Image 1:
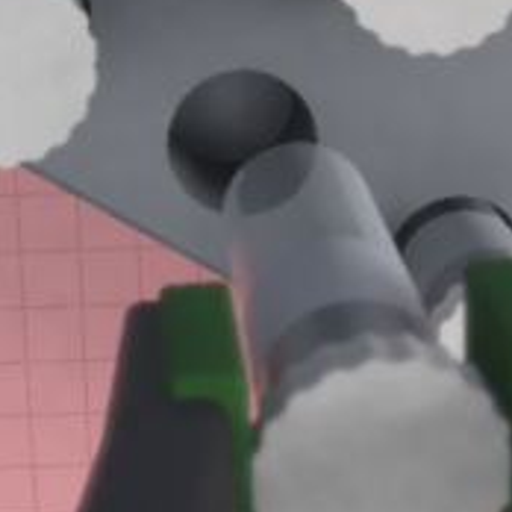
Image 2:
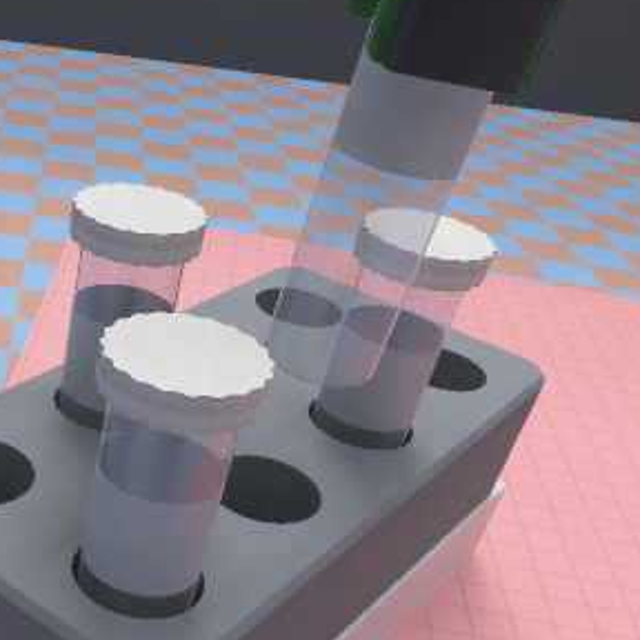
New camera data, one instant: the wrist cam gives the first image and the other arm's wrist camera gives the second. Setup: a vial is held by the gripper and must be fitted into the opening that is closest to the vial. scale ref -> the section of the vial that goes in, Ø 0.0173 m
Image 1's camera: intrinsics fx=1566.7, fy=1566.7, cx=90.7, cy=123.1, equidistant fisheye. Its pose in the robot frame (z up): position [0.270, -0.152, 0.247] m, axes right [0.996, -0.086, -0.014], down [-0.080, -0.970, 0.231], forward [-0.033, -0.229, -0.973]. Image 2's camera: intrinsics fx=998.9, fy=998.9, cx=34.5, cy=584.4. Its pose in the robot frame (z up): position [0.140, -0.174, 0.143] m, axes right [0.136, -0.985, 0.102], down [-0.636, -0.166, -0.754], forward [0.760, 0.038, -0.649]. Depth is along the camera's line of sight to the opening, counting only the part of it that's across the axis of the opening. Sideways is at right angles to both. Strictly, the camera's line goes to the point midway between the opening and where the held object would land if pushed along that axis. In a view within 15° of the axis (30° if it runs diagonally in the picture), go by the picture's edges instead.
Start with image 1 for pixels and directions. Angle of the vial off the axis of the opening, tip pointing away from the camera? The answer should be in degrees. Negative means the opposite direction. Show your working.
If it were straight, the vial would be seen about 18° from end-on
It's seen about 21° from end-on
Its rear end leans 21 - 18 = 3° away from the camera, so its tip points towards the camera
Final answer: -3

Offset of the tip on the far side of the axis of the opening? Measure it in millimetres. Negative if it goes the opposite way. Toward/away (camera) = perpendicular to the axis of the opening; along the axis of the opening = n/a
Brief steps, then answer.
Image 1: tip at [295, 210], opening at [242, 143]
Image 2: tip at [316, 362], opening at [262, 487]
Let g be the gap along the axis, d the offset away from image 1's camera, and s the offset to the right in image 1
s ≈ 3.4 mm
In image 1 it looks 9.4 mm out along the axis: 0.26 g + 0.97 d - 0.03 s = 9.4
In image 2 it looks 20.8 mm out along the axis: 0.84 g + 0.25 d + 0.48 s = 20.8
Solving: g = 21.6 mm, d = 4.0 mm
Final answer: 4.0
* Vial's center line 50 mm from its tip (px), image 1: [358, 403]
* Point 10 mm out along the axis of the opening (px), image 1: [248, 163]
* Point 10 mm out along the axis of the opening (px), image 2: [278, 436]
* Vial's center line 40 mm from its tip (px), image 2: [420, 88]
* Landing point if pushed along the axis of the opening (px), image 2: [279, 476]
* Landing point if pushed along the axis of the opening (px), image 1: [277, 163]

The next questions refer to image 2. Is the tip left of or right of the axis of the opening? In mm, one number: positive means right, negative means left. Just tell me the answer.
2.1
